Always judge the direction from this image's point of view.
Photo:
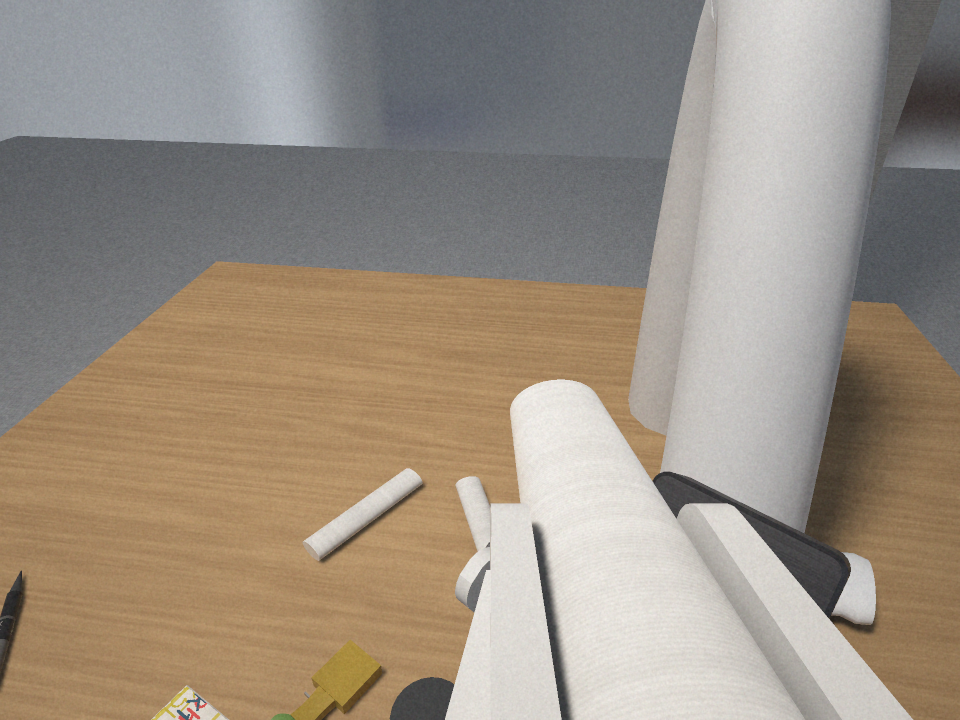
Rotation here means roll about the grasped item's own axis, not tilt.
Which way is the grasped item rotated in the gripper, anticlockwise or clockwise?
anticlockwise
